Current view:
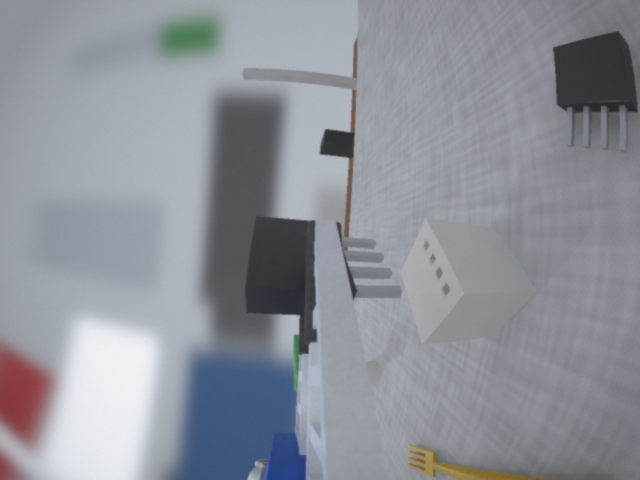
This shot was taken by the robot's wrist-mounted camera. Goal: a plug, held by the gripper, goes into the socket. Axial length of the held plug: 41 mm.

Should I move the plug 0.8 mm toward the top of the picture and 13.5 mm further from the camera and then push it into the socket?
Not yet. Swing the plug's tail end 6 deg further from the camera, pivoting on its tip. Roll it 8 deg clockwise, as seen from its tail end. Then make that move, and push it straight in.

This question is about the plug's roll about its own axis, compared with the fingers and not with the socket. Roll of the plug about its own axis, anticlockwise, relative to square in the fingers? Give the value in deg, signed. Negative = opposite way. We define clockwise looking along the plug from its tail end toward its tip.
27
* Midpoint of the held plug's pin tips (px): [385, 265]
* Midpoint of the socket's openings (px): [435, 265]
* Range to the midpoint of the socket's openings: 10.7 cm
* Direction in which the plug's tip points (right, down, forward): [0.98, 0.07, 0.21]
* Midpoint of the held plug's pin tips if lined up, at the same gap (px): [372, 262]
